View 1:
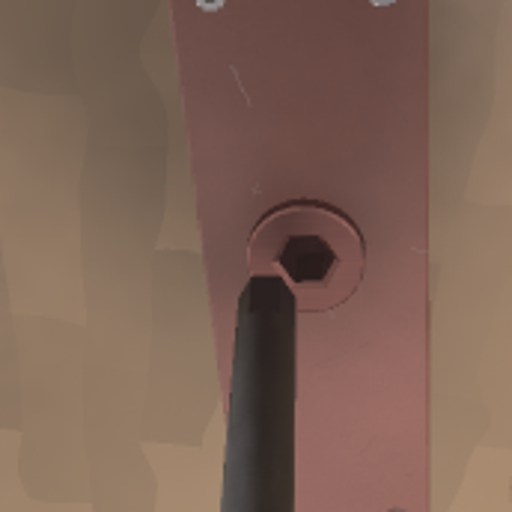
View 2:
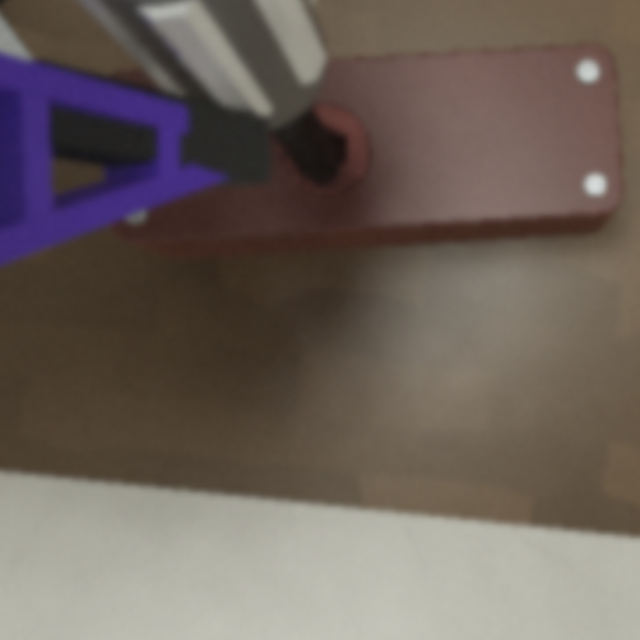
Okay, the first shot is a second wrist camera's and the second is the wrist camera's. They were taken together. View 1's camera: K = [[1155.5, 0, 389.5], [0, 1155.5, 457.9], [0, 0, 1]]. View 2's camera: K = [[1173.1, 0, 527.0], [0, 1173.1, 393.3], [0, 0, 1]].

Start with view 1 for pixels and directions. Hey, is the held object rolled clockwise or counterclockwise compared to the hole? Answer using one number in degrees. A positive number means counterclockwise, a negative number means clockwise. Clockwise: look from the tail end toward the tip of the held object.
-2
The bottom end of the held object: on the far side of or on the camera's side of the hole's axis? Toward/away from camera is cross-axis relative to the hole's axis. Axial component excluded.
far side
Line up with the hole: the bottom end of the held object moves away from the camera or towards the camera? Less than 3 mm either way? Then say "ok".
ok
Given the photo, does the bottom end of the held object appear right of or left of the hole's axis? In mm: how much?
4.6 mm left
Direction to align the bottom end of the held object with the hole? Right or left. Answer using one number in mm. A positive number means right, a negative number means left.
4.6
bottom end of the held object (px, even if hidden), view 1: (267, 296)
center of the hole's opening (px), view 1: (306, 262)
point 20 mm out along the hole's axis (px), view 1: (297, 340)
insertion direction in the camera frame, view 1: [-0.01, -0.61, 0.79]
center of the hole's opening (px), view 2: (325, 148)
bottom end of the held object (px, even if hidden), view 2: (321, 165)
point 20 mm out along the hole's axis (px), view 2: (307, 124)
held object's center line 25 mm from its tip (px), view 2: (296, 127)
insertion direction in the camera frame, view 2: [-0.03, -0.01, 1.00]
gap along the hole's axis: 8.6 mm
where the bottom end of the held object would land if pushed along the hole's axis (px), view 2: (328, 173)
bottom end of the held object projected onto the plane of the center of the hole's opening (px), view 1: (272, 264)
